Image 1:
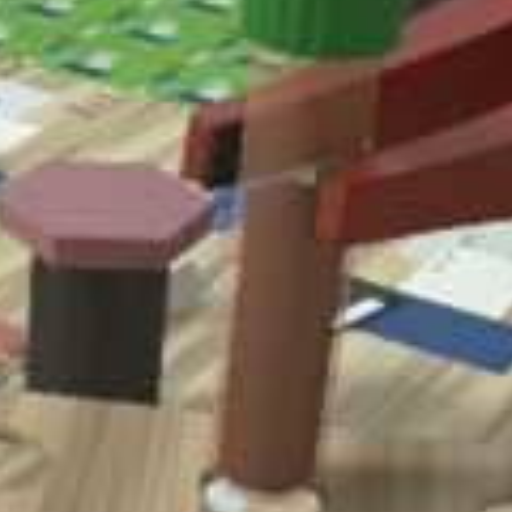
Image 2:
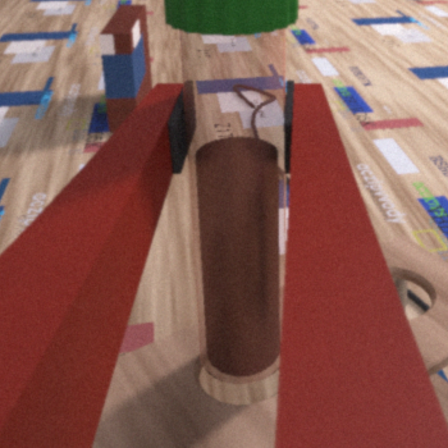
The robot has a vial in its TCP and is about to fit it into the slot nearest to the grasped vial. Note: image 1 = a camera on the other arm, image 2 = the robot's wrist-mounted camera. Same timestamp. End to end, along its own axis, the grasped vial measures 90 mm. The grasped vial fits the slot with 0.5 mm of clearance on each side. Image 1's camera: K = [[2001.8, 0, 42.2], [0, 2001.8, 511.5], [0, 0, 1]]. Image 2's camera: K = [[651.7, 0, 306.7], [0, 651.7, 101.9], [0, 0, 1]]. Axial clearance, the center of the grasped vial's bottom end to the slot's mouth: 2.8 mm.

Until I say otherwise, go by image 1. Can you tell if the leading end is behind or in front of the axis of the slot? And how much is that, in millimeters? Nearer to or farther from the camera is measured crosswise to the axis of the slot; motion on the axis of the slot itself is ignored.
0.3 mm in front
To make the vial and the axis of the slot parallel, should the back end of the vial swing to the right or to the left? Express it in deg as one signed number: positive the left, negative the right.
0
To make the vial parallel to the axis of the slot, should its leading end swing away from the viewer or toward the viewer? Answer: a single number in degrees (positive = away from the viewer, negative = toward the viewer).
0
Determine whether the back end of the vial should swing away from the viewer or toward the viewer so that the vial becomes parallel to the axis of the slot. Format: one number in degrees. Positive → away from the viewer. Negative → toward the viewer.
0
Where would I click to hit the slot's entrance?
(263,489)
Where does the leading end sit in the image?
(264,476)
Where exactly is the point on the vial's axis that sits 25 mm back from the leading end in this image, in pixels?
(280,344)
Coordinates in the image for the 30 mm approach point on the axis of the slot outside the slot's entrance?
(283,331)
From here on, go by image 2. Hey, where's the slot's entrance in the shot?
(244,365)
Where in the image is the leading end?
(243,354)
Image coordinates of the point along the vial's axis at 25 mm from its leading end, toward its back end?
(240,260)
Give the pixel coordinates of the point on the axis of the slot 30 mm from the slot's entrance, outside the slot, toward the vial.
(240,252)
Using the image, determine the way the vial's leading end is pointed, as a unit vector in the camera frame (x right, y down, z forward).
[-0.01, 0.93, 0.36]
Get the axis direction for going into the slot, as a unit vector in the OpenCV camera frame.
[-0.01, 0.93, 0.36]
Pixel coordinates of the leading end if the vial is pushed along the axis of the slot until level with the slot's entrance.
(244,364)
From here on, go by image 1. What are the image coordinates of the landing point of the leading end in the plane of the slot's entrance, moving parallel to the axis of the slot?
(262,489)
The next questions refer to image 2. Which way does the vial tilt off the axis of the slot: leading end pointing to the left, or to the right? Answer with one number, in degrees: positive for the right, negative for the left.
0
